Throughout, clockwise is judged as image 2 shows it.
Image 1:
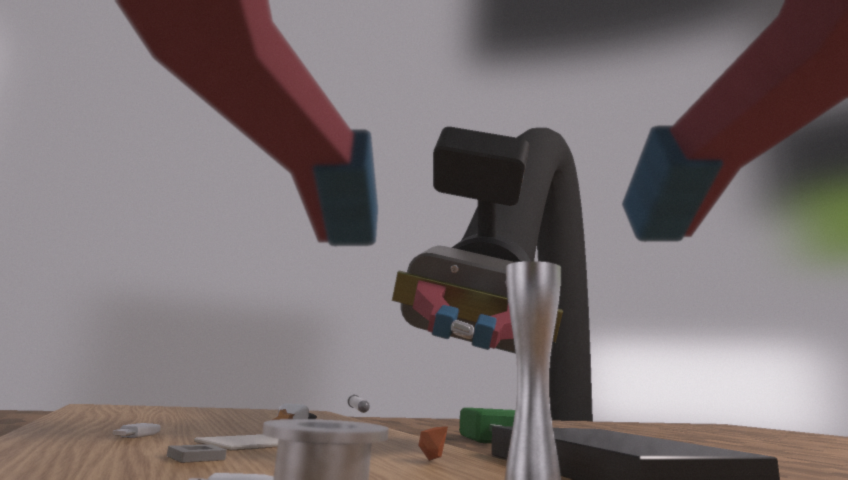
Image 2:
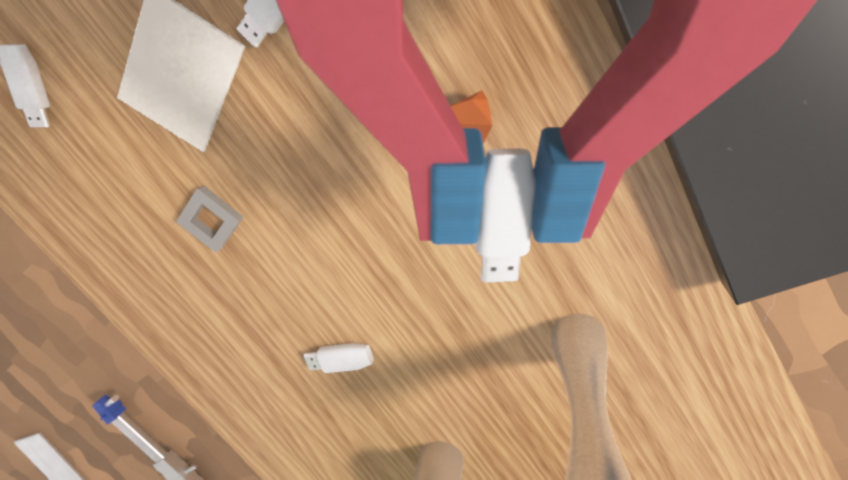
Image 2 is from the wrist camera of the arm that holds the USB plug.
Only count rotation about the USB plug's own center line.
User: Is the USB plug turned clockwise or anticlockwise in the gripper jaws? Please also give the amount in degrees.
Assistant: 5° anticlockwise
